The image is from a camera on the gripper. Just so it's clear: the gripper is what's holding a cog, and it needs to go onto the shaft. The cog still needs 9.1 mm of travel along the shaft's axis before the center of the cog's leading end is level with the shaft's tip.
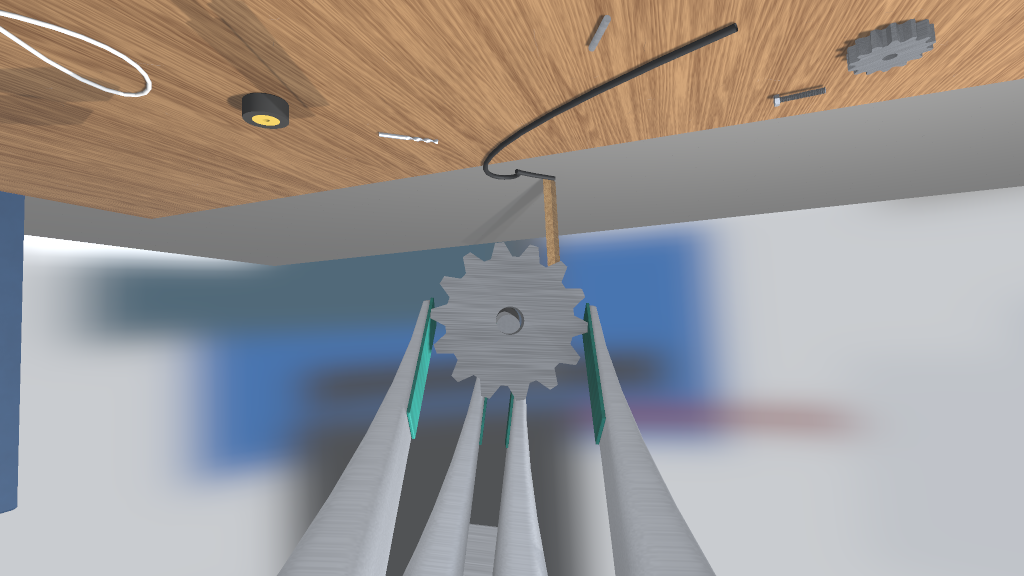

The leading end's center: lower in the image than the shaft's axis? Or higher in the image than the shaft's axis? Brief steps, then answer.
Leading end at (508, 320), shaft at (508, 326)
Gap along the axis ≈ 9.1 mm
Pushed straight on, it lands at (507, 319)
Its miss has a component of 7.1 px toward the top of the picture
Scale that way ≈ 3.11 px/mm
Offset = 7.1 / 3.11 = 2.3 mm
=> Higher

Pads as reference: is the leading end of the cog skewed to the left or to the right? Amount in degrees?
Left, 2 deg

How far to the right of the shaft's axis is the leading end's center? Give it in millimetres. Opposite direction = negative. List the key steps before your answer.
Leading end at (508, 320), shaft at (508, 326)
Gap along the axis ≈ 9.1 mm
Pushed straight on, it lands at (507, 319)
Its miss has a component of 0.5 px to the left
Scale that way ≈ 3.11 px/mm
Offset = 0.5 / 3.11 = 0.2 mm
=> -0.2
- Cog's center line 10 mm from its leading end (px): (509, 320)
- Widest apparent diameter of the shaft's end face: 24 px
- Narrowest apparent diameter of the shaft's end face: 24 px
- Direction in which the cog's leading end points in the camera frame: [-0.05, 0.06, 1.00]
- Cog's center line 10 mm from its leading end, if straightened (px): (509, 321)
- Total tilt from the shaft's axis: 2 deg
